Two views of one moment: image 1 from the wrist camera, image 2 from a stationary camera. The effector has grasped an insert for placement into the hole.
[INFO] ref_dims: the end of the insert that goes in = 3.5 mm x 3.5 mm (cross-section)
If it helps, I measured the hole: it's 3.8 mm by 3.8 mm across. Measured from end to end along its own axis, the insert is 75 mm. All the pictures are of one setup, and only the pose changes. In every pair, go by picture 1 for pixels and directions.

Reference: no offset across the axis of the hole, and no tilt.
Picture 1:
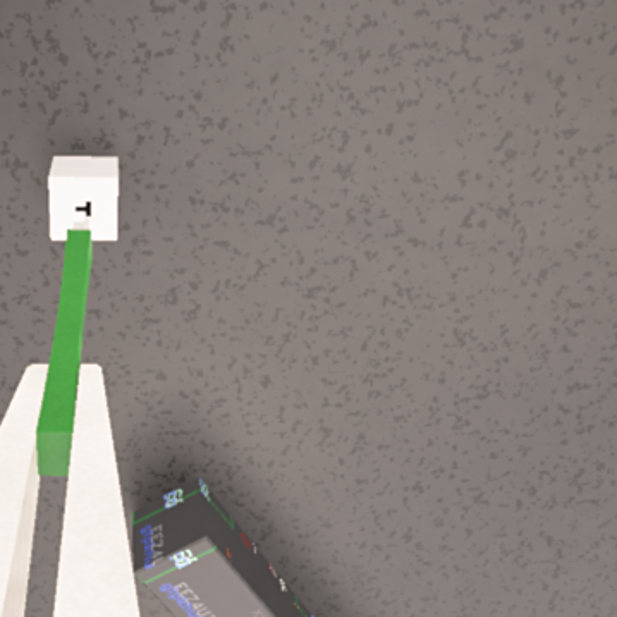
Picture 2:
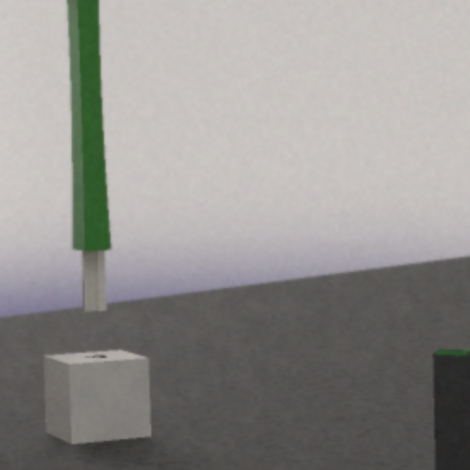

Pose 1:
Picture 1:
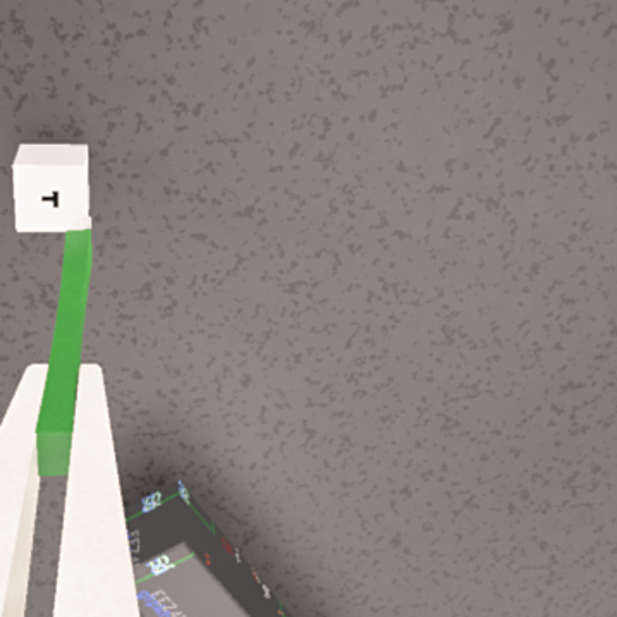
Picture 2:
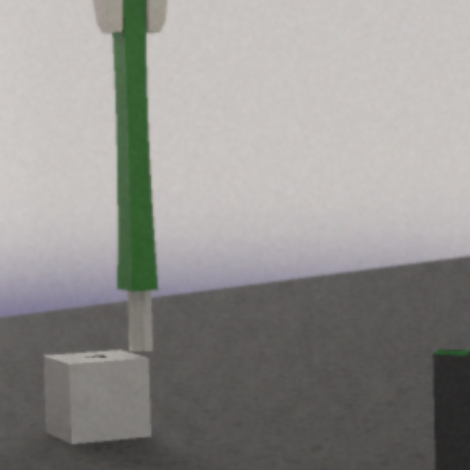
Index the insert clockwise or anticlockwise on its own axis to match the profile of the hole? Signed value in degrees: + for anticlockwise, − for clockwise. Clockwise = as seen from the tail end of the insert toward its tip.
-1.7

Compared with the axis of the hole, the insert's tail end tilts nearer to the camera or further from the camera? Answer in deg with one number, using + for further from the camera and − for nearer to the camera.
0.0

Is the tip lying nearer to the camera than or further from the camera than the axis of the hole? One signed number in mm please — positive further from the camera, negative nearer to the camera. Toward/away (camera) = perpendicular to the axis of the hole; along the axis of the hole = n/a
+4

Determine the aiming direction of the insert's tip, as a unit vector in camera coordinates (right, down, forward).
[-0.02, -0.47, 0.88]

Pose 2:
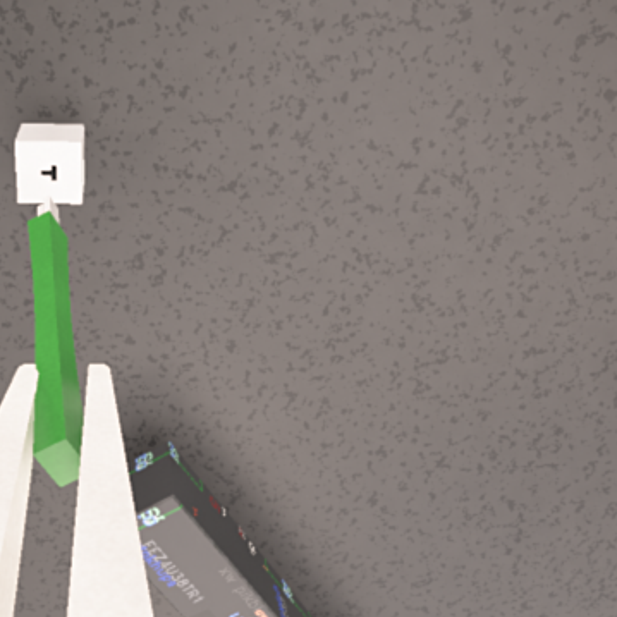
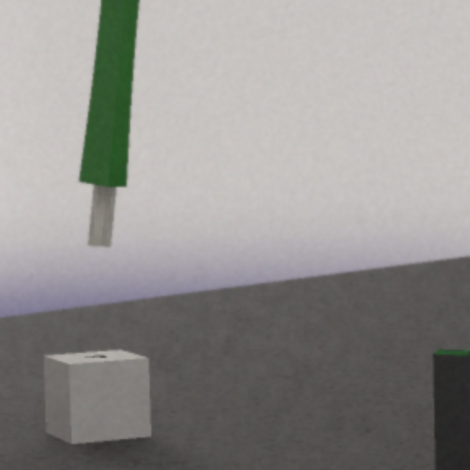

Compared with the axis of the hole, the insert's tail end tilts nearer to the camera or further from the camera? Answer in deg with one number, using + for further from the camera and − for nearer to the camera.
+3.0

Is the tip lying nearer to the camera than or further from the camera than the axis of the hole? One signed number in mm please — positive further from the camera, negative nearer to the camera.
0

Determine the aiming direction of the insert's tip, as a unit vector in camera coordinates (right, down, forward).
[-0.13, -0.54, 0.83]
